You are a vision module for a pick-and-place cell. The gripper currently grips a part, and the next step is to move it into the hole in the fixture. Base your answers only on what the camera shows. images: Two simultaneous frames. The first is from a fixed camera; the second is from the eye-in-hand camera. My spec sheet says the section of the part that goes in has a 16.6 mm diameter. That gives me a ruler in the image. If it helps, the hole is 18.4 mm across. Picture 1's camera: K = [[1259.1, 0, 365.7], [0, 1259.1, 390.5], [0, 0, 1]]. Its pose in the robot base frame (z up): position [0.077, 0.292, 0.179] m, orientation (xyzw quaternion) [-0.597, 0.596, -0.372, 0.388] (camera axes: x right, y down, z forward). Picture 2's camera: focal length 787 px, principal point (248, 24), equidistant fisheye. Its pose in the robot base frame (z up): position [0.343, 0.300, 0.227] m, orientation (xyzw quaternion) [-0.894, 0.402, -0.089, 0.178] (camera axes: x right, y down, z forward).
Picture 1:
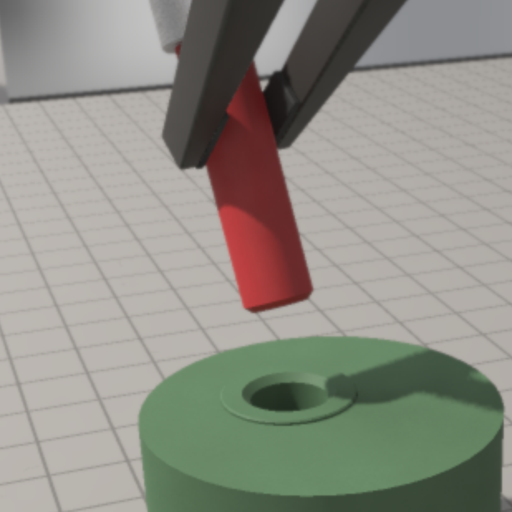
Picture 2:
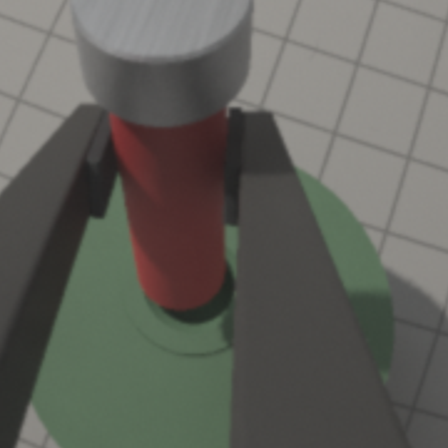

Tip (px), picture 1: (280, 306)
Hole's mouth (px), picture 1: (288, 391)
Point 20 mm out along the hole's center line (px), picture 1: (285, 312)
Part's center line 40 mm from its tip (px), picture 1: (235, 133)
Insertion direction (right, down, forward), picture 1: [0.02, 0.91, 0.42]
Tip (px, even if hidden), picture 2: (181, 274)
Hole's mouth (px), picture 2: (193, 283)
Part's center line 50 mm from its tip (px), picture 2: (169, 113)
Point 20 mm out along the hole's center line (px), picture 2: (187, 275)
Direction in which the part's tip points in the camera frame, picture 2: [-0.03, 0.70, 0.71]
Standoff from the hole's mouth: 21.7 mm
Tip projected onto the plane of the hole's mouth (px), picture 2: (188, 282)
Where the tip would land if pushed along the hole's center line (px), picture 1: (284, 392)

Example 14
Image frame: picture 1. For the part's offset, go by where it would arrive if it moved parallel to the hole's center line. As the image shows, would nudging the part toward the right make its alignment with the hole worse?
No

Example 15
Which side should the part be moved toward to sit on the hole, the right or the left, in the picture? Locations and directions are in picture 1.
right

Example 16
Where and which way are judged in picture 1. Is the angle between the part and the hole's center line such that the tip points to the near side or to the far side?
Near side

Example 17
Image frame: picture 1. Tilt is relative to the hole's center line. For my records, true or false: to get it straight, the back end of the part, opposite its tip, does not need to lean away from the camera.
True

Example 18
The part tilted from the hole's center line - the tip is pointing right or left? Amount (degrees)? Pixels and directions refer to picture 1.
Right, 12°

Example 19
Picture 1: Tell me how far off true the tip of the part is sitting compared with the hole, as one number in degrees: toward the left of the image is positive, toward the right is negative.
-12°
